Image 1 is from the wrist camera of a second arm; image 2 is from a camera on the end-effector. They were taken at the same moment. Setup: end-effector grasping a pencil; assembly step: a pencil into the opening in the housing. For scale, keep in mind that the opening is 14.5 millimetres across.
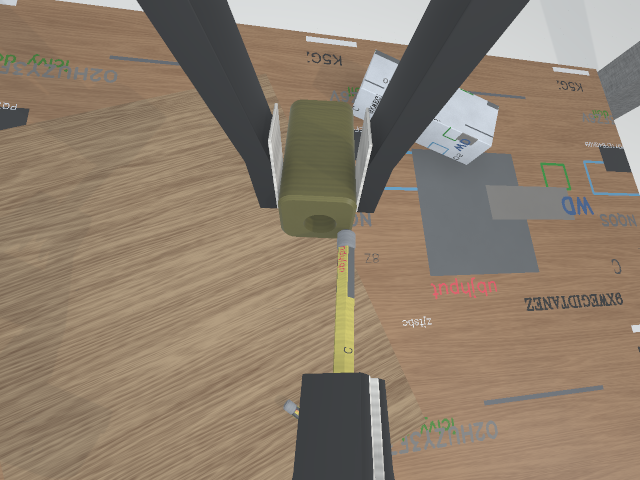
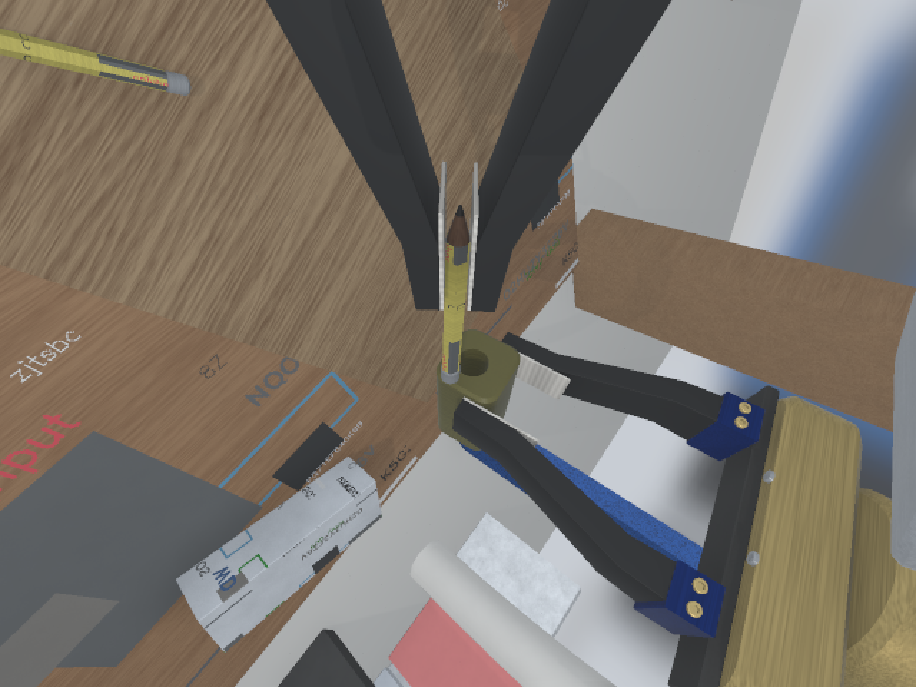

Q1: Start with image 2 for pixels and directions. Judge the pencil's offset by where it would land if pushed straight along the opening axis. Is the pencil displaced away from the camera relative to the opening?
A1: No

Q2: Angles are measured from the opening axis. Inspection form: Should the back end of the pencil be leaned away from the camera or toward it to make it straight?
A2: The back end should be leaned 1.5° toward the camera.

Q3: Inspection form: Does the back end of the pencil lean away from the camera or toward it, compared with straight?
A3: The back end leans 1.5° away from the camera.

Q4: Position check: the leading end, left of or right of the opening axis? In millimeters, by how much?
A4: 9.6 mm left

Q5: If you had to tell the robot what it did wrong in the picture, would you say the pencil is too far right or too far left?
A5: I'd say it's too far left.
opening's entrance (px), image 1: (319, 224)
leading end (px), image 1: (346, 232)
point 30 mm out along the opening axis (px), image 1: (317, 288)
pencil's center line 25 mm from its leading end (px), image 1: (345, 284)
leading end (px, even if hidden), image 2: (450, 377)
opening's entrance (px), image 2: (472, 362)
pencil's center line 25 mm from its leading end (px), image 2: (452, 344)
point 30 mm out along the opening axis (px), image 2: (477, 323)
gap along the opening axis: 1.0 mm
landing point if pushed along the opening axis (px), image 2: (450, 378)
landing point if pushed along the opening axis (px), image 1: (346, 230)

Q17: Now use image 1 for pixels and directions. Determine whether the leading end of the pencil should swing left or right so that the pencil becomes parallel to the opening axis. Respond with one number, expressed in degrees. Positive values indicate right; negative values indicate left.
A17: -1.8
